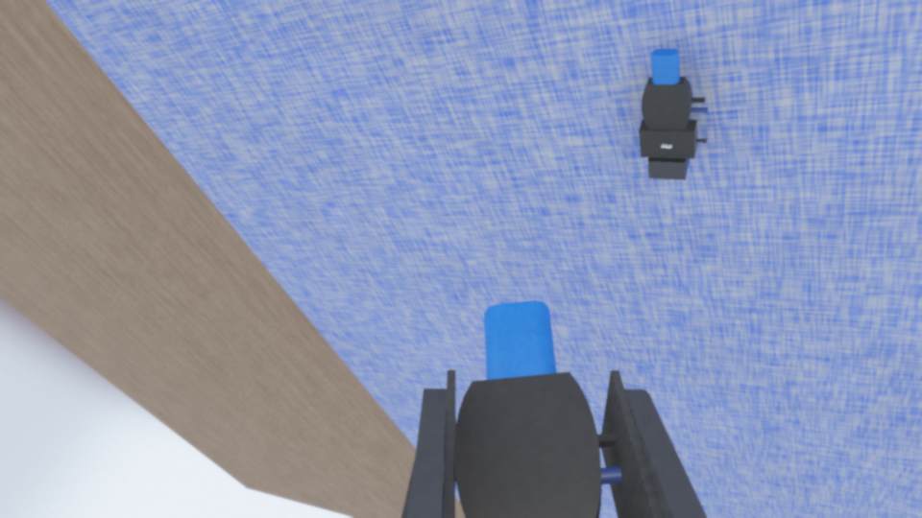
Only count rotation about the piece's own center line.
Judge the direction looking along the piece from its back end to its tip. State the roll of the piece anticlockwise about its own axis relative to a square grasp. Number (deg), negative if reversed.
10
